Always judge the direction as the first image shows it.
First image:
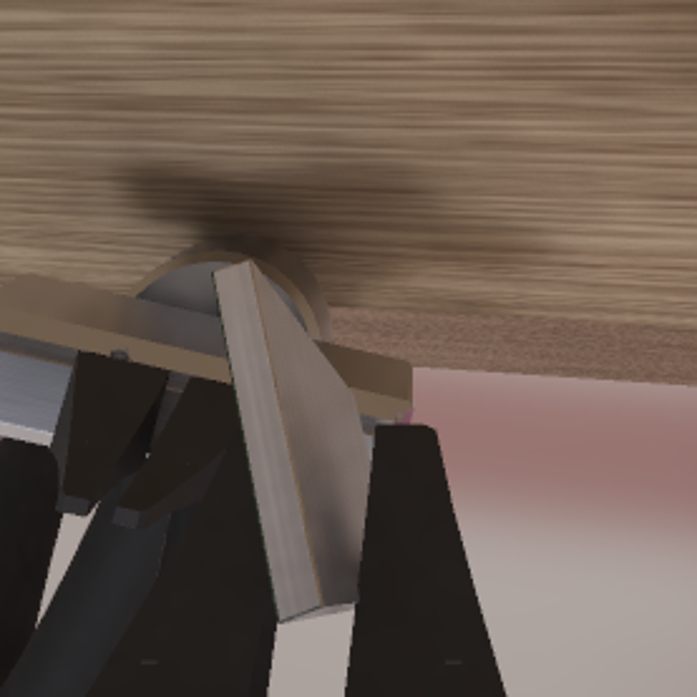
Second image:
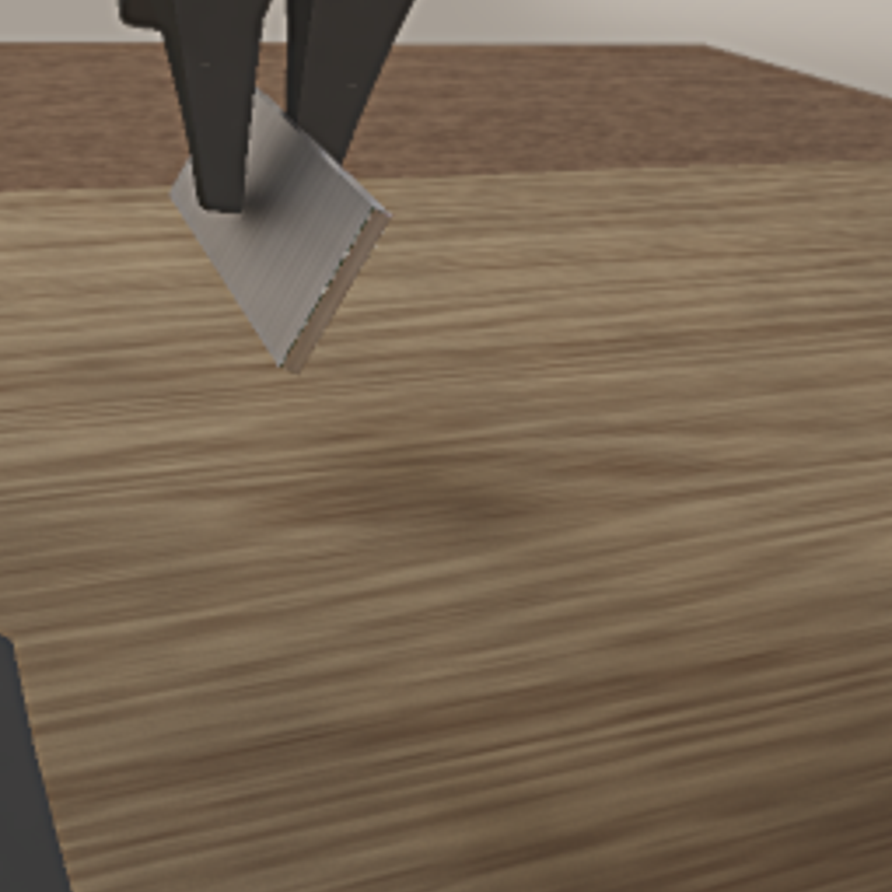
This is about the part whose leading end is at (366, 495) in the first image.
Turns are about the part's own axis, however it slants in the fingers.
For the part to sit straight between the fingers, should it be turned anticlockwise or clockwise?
Clockwise
